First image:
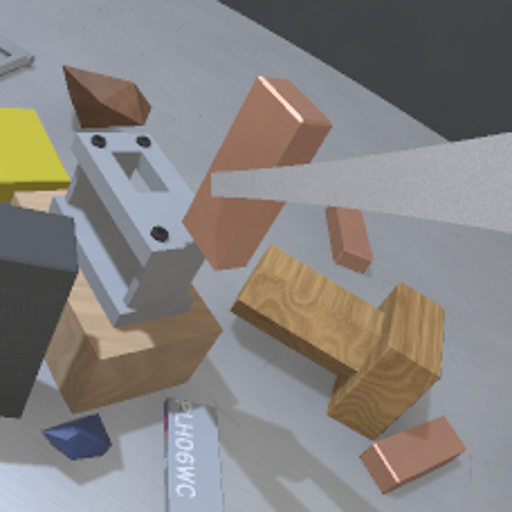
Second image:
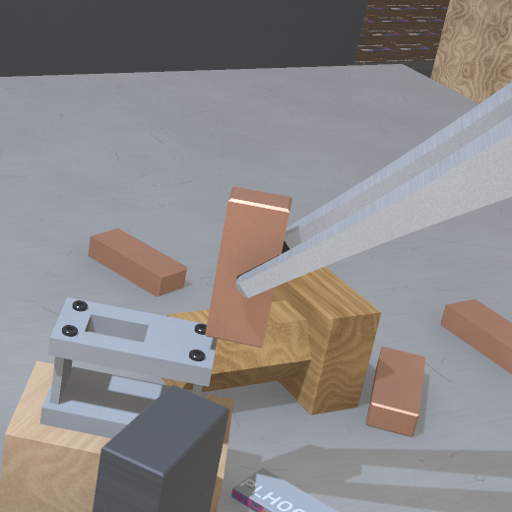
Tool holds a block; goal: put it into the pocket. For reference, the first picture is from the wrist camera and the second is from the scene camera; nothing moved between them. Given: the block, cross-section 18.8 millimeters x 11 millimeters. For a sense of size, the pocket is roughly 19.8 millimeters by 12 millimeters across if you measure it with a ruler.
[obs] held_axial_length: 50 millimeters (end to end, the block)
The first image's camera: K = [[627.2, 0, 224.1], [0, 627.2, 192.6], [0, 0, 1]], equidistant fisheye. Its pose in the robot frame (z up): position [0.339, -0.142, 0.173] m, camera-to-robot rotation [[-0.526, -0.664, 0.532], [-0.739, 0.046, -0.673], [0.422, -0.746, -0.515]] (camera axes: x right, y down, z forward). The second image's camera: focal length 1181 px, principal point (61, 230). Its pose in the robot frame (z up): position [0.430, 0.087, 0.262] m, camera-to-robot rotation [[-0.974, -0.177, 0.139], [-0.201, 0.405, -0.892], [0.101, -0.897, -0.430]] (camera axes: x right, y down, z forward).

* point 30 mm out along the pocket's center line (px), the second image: (128, 248)
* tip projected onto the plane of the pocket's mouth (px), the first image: (204, 259)
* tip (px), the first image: (212, 246)
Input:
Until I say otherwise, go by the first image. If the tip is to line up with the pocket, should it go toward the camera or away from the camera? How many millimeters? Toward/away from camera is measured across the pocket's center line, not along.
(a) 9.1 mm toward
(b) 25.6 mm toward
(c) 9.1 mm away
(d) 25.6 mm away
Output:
d
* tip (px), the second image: (235, 334)
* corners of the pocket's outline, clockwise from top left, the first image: (110, 151), (141, 151), (170, 191), (138, 193)
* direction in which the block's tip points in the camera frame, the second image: [-0.09, 0.89, 0.44]
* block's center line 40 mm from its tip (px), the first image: (277, 130)
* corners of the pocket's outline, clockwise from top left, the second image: (90, 314), (148, 325), (143, 342), (84, 331)
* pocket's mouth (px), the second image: (116, 328)
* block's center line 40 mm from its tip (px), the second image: (255, 225)
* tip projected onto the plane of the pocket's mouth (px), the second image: (232, 349)
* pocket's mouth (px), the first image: (139, 171)
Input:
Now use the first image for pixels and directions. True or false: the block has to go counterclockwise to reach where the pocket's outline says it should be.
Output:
True.
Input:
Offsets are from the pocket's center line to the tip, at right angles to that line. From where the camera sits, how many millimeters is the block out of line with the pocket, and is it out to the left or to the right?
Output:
29.0 mm, to the right
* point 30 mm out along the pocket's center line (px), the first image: (176, 92)
